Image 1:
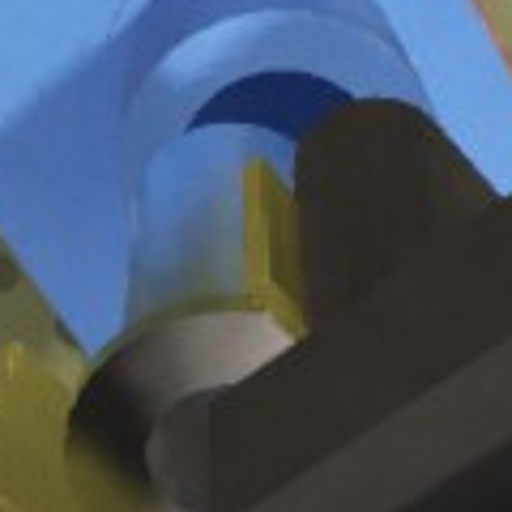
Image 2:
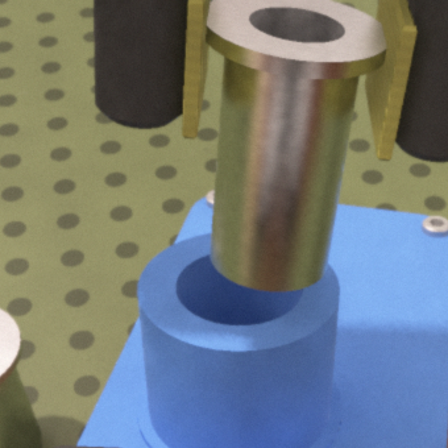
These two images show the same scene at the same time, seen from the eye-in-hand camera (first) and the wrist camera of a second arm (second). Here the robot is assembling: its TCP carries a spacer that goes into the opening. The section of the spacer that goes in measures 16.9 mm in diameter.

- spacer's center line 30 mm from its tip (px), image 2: (294, 51)
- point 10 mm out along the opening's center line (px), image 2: (239, 229)
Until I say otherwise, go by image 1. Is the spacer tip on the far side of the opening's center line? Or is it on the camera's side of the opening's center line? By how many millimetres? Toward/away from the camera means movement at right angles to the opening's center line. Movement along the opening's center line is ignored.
far side, 0.3 mm
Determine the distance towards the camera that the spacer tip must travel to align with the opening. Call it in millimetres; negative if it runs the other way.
0.3
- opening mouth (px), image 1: (279, 167)
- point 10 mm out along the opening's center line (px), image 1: (289, 212)
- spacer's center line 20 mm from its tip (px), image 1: (233, 340)
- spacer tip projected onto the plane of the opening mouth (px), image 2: (268, 296)
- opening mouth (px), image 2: (239, 286)
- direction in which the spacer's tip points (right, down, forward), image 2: [-0.14, 0.76, 0.63]
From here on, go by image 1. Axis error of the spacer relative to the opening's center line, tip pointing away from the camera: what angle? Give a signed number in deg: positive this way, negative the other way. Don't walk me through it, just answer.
-4
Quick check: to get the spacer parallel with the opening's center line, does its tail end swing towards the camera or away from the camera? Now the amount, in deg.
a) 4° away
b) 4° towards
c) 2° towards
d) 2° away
b
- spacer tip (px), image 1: (231, 209)
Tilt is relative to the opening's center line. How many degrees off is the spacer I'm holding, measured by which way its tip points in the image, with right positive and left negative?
3°
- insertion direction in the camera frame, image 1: [-0.03, -0.37, 0.93]
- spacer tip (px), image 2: (269, 257)
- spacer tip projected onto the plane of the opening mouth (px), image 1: (227, 178)
